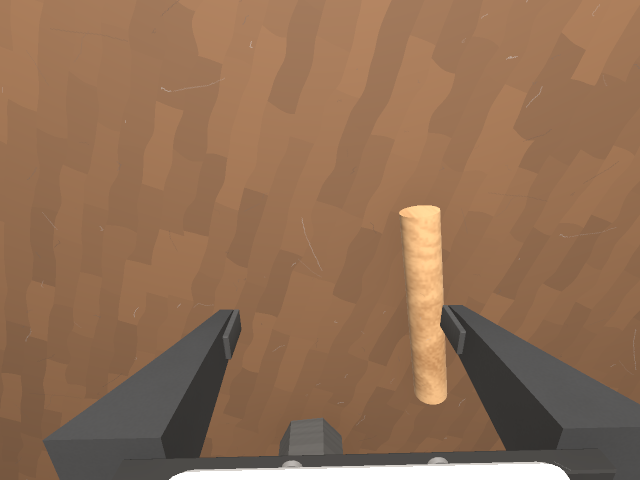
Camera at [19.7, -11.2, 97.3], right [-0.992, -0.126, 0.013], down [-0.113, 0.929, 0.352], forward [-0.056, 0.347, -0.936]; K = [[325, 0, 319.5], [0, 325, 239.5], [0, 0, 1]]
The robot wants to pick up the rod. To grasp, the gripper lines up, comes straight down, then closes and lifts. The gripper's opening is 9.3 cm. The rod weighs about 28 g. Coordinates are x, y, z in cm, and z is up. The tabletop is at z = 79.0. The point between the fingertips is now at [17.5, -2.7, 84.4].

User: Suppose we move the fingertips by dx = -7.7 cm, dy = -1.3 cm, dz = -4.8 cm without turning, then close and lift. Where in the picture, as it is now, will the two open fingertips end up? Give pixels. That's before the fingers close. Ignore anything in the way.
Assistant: [388, 266] and [542, 263]

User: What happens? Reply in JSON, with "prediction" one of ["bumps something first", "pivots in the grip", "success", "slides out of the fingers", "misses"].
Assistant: {"prediction": "success"}

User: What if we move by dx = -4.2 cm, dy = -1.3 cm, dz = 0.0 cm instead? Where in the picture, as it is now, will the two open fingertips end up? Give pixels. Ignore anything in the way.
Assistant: [333, 305] and [536, 300]

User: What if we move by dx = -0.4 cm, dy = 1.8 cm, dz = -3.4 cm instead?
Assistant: [259, 312] and [419, 309]

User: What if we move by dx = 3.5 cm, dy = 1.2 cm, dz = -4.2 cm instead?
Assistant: [195, 289] and [352, 286]
